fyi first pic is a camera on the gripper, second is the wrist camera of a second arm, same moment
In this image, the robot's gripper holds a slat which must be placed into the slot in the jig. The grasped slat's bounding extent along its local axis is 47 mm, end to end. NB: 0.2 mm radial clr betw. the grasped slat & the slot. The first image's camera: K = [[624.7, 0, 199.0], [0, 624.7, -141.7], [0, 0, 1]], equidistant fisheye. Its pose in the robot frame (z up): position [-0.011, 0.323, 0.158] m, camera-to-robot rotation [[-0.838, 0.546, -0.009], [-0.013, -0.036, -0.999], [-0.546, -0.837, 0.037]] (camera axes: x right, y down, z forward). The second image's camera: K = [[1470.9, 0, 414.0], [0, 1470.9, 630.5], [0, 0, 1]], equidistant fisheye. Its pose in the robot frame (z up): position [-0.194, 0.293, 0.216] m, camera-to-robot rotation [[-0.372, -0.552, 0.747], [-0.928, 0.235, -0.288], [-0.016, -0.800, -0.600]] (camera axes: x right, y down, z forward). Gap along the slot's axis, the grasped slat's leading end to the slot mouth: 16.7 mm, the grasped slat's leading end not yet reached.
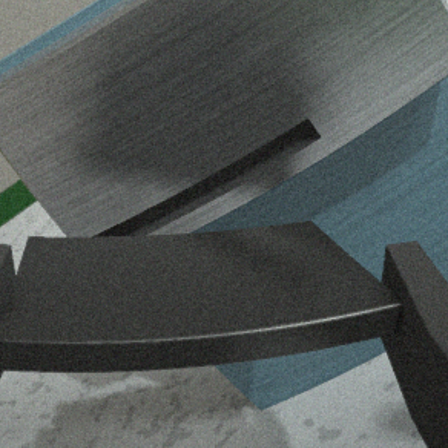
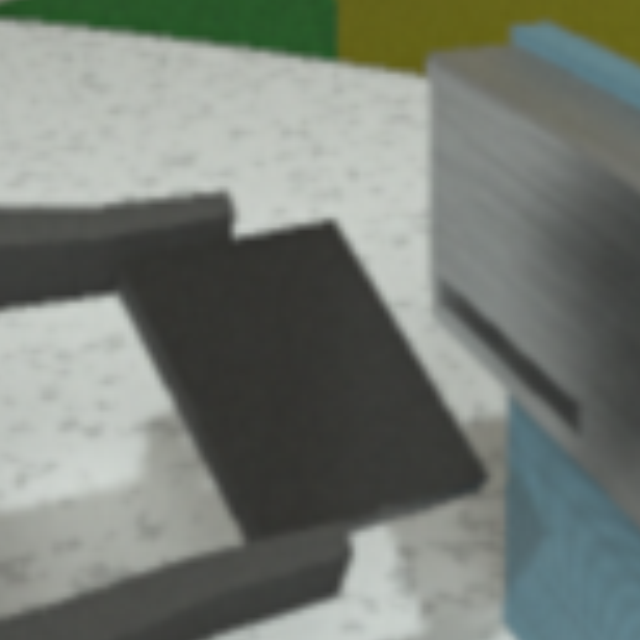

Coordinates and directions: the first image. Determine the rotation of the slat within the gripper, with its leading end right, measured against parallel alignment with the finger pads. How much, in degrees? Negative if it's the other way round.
-9.7

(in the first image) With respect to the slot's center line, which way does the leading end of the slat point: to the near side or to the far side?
far side

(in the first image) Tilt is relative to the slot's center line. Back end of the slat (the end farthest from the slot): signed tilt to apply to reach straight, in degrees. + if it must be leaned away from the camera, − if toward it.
12.6°

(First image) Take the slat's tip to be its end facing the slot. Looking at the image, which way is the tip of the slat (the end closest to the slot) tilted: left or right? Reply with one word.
left

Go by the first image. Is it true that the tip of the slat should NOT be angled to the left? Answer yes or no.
yes

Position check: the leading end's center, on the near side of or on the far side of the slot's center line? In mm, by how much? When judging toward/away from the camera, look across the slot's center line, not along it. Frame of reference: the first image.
far side, 4.8 mm

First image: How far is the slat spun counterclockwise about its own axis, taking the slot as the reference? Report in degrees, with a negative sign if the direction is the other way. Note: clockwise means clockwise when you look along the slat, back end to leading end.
-32.5

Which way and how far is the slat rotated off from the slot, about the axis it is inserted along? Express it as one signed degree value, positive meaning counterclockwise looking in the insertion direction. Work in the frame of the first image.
-32.5°
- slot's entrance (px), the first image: (202, 193)
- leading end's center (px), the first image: (173, 245)
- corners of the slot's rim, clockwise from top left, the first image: (89, 237), (308, 117), (321, 137), (104, 255)
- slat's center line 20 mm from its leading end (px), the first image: (185, 282)
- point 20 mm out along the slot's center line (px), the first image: (201, 237)
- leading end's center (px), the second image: (404, 350)
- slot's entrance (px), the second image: (503, 348)
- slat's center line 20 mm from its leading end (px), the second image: (314, 372)
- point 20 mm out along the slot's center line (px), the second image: (402, 367)
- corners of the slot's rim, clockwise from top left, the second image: (438, 273), (580, 405), (578, 437), (439, 301)
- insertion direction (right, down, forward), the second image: [0.93, -0.24, 0.29]
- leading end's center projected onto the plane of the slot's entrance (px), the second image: (486, 335)
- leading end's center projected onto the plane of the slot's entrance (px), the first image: (176, 208)

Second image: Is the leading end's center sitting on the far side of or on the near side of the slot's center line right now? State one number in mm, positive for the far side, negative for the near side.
6.9

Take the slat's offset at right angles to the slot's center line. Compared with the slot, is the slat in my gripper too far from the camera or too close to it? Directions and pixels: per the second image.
It's too far from the camera.
